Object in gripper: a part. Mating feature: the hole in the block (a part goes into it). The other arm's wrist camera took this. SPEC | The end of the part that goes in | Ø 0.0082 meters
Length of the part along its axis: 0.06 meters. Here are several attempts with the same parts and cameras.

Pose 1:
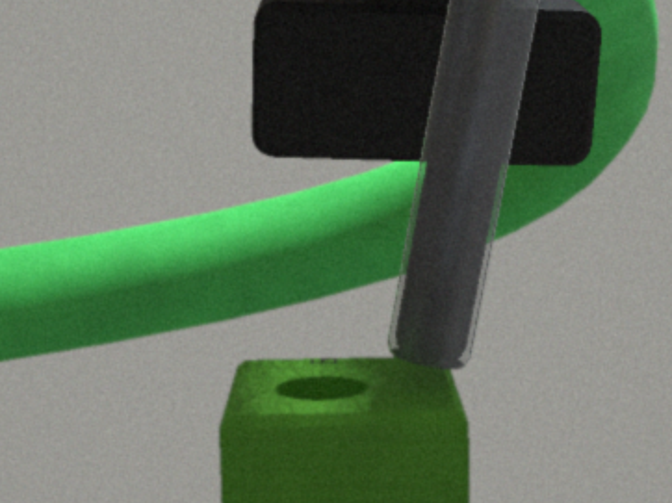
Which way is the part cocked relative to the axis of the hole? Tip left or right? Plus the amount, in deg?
Left, 11°
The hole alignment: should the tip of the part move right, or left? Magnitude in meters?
Left, 0.0103 m
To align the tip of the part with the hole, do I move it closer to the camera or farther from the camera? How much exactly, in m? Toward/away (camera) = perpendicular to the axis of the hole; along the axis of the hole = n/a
Closer, 0.0014 m
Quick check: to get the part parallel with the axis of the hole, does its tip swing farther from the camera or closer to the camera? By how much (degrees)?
0°
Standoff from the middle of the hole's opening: 0.0024 m

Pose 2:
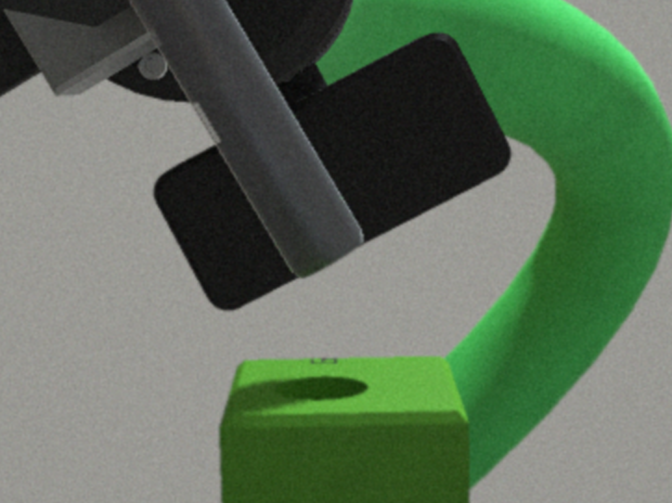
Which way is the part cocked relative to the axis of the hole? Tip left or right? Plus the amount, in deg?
Right, 29°
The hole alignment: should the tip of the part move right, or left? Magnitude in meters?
Left, 0.0013 m
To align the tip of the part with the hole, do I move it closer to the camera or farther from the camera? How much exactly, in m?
Closer, 0.0082 m
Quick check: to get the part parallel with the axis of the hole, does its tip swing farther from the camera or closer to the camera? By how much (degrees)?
Farther, 2°
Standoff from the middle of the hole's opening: 0.0111 m
